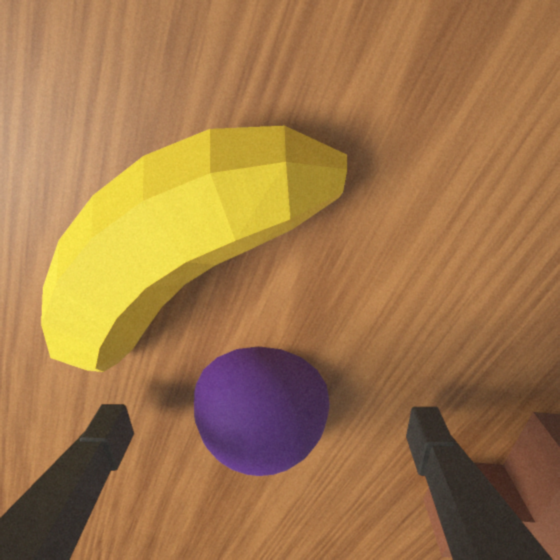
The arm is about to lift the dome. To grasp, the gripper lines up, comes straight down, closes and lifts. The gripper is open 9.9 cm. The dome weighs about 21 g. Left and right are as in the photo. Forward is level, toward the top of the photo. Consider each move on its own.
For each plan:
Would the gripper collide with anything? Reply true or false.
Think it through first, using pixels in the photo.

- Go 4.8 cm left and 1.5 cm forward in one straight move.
Path of the gripper's tip: (267, 420) to (126, 385)
Height above the table: 1.1 cm to 1.1 cm
After 3.3 cm, a finger hits the dome at (321, 415).
Answer: true

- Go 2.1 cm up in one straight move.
Path of the gripper's tip: (267, 420) to (262, 477)
Height above the table: 1.1 cm to 3.3 cm
Nothing is in the way.
Answer: false

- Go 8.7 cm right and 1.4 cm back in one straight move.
Path of the gripper's tip: (267, 420) to (505, 453)
Height above the table: 1.1 cm to 1.1 cm
After 2.4 cm, a finger hits the dome at (195, 423).
Answer: true
